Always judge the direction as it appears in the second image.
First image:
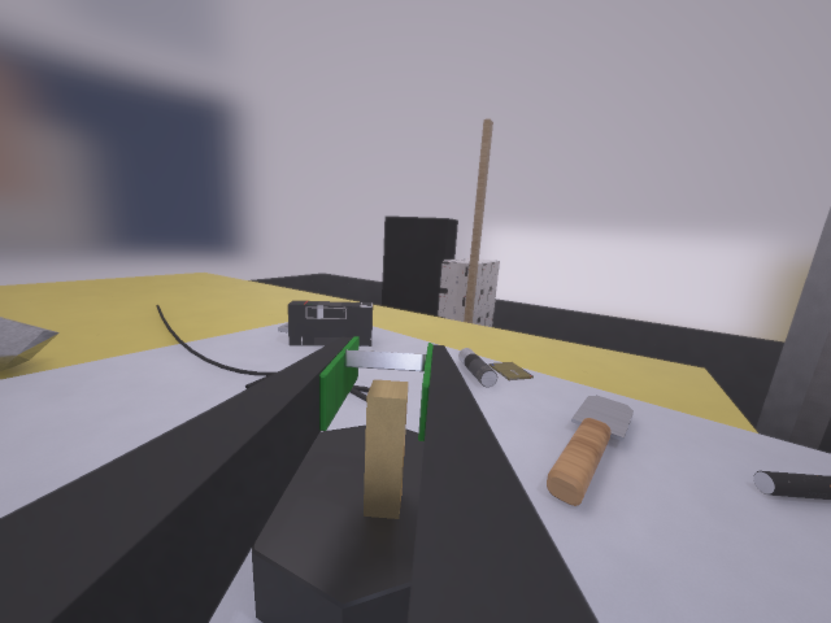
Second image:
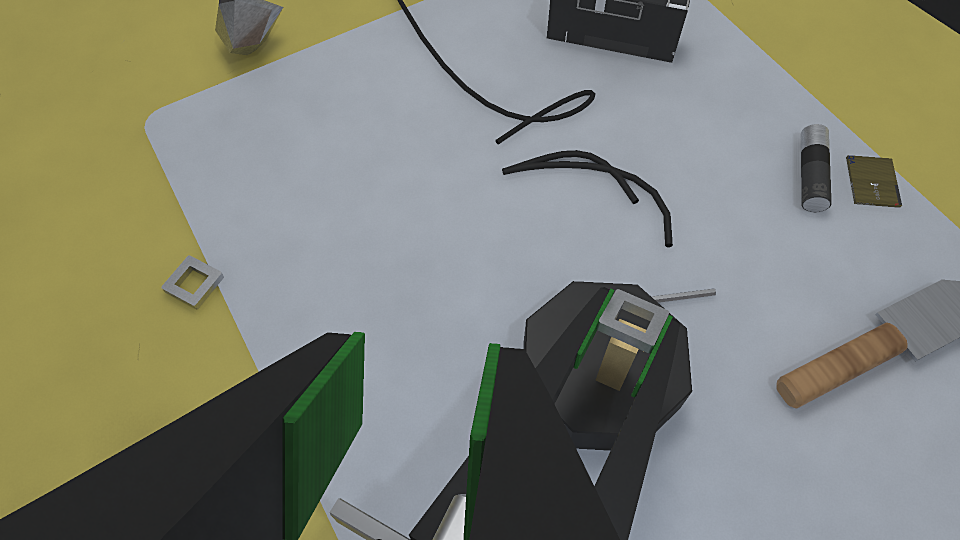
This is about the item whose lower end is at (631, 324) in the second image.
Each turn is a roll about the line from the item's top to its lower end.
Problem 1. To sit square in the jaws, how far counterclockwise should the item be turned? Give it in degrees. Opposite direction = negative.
0
